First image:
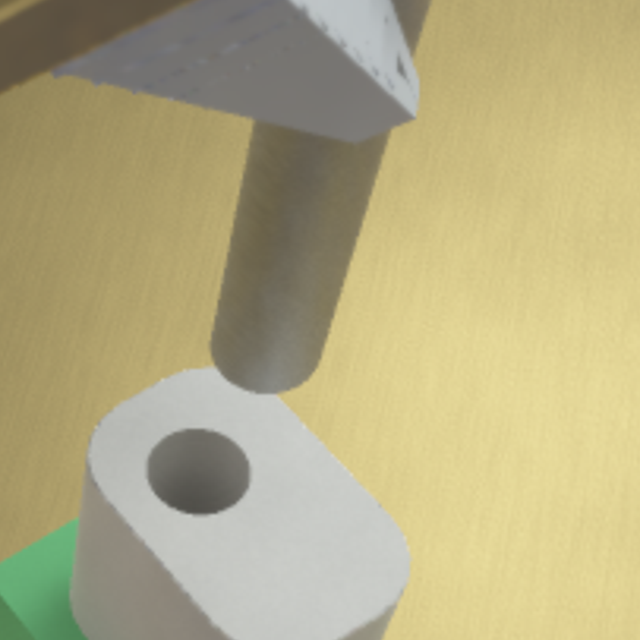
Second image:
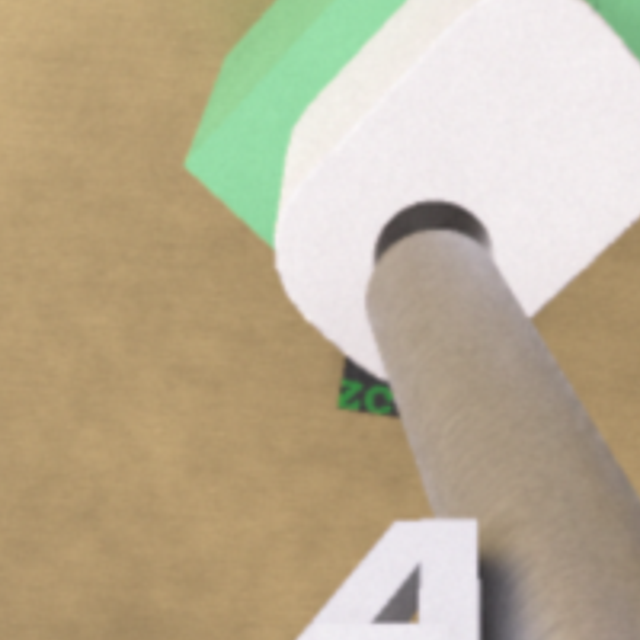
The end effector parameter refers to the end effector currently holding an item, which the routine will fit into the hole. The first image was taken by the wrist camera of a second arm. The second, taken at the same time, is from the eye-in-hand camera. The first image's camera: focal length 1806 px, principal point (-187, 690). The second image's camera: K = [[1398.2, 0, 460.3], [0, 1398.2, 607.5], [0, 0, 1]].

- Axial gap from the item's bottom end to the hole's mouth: 26.4 mm
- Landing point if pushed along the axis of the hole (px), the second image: (421, 219)
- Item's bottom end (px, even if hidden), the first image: (265, 349)
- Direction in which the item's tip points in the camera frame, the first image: [0.10, 0.36, 0.93]
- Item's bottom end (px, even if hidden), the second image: (433, 296)

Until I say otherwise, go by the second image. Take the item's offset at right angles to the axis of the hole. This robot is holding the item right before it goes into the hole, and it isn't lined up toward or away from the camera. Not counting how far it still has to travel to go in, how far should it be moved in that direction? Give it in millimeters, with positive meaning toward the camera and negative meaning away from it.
-5.1 mm

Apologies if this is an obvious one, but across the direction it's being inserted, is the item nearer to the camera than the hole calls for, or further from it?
nearer

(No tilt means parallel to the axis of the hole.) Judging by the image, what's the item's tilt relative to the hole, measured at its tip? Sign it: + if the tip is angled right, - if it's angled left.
-6°

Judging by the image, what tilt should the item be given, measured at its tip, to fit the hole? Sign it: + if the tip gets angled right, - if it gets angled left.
6°
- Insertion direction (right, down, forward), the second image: [-0.07, -0.52, 0.85]
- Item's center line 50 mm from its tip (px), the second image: (548, 540)
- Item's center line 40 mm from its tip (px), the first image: (315, 148)
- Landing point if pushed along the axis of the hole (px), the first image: (235, 467)
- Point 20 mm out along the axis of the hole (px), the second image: (444, 321)
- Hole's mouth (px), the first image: (198, 471)

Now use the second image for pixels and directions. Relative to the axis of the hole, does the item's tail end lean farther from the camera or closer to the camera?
Farther

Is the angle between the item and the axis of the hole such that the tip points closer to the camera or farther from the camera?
Closer
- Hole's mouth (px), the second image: (434, 261)

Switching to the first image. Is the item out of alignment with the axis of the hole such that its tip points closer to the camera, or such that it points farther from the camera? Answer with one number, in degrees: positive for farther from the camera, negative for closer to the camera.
6

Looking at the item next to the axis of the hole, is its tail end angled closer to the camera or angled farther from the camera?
Closer
